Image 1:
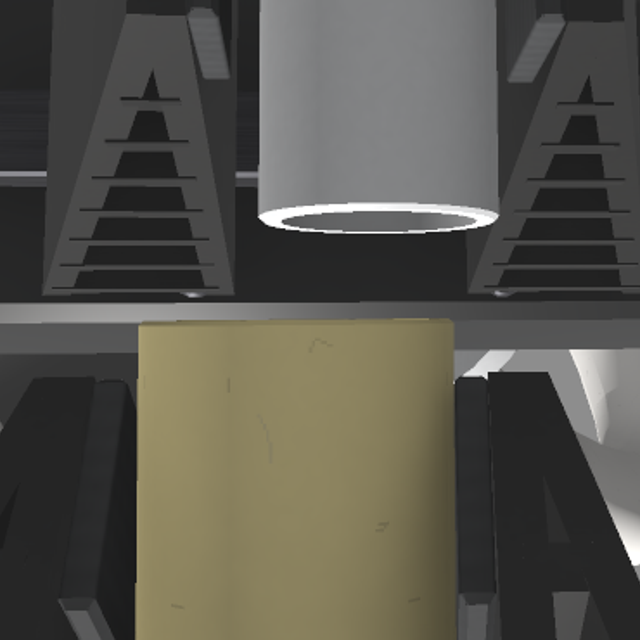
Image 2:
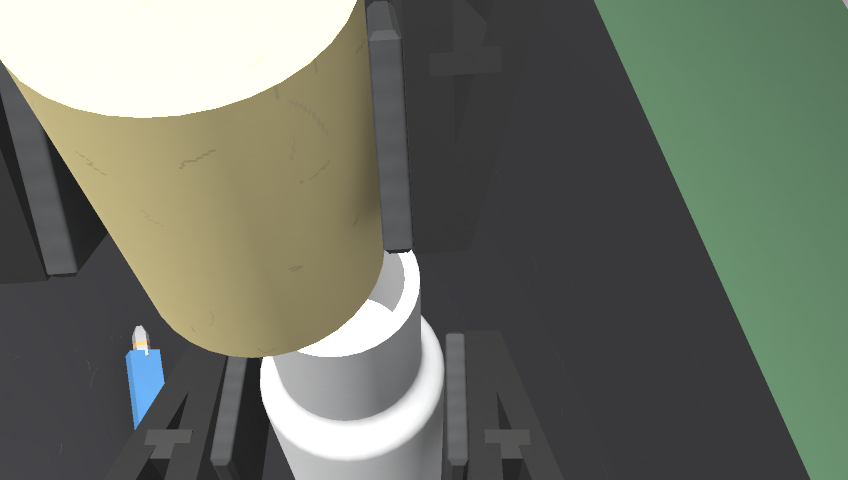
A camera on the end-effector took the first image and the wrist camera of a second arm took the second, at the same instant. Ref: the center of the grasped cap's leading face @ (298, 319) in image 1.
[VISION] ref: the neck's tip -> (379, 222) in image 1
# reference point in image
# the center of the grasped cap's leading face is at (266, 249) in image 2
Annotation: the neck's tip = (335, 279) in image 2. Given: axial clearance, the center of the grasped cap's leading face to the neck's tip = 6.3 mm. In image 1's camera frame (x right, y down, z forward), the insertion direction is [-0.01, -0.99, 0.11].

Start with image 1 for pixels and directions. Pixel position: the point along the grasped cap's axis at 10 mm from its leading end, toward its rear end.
(298, 476)
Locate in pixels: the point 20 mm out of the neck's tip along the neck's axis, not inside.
(380, 536)
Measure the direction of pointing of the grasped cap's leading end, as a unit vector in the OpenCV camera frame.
[-0.01, -1.00, 0.07]
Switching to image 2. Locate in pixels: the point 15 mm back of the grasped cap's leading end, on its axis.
(229, 136)
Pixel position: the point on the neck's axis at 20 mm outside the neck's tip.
(309, 133)
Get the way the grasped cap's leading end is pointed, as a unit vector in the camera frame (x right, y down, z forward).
[0.00, 0.54, 0.84]
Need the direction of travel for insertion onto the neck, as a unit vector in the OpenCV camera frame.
[0.00, 0.57, 0.82]
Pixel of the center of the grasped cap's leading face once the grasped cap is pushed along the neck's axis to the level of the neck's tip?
(278, 287)
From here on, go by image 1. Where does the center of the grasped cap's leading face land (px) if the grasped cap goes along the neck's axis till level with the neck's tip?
(298, 223)
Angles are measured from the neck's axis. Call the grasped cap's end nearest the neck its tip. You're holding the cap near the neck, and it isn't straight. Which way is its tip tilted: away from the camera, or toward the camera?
toward
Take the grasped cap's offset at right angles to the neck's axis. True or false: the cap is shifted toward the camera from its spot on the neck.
False
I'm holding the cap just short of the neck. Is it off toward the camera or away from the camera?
It's off away from the camera.
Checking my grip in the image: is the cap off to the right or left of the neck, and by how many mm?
Left, 5 mm
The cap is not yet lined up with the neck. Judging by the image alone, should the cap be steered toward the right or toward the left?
Toward the right
